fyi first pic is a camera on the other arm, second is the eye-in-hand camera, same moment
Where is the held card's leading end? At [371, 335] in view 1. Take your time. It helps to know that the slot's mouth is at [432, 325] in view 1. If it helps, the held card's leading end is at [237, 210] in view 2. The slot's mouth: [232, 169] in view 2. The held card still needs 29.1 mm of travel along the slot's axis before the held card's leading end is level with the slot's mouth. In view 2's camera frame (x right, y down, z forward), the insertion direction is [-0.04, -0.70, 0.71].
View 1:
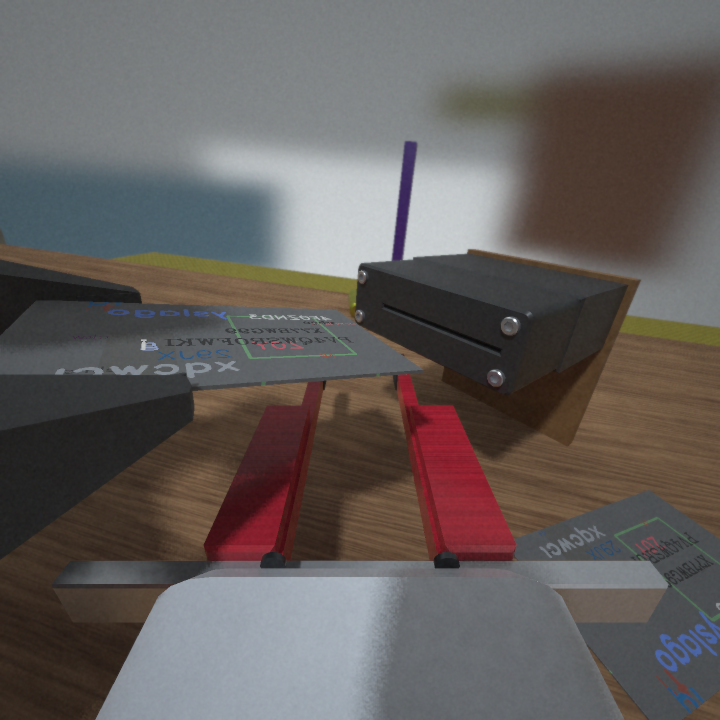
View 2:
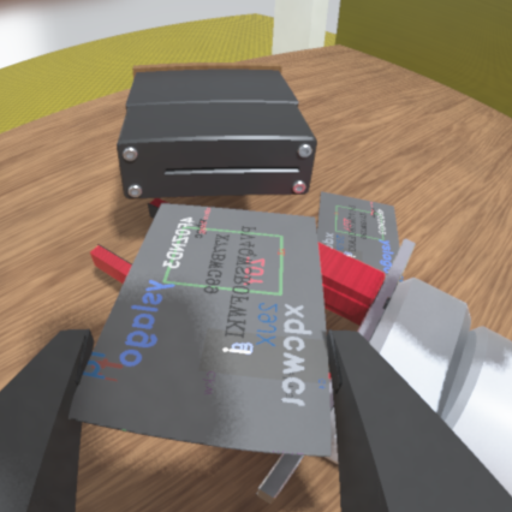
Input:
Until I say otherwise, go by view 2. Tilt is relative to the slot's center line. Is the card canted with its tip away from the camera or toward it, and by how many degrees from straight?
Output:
Tip away from the camera, 8°

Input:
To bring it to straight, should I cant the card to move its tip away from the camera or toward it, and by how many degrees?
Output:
Tip toward the camera, 8°

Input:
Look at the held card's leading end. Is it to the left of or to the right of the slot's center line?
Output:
Left

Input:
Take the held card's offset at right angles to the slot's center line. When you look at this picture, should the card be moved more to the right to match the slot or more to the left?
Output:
right

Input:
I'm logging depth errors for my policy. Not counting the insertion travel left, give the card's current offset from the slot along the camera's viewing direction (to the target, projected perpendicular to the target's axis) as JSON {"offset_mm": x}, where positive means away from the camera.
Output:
{"offset_mm": -1.6}

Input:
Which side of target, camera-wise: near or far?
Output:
Near.

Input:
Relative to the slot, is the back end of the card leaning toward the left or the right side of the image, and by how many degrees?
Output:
Toward the left side, 10 degrees
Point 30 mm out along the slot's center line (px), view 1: [371, 341]
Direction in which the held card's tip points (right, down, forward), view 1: [0.87, -0.04, 0.50]
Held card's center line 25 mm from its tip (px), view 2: [229, 253]
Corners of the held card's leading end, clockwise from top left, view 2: [165, 203], [311, 216], [310, 218], [165, 205]
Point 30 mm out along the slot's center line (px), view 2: [241, 214]
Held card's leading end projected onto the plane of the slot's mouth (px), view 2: [230, 166]
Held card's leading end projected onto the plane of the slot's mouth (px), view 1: [430, 321]
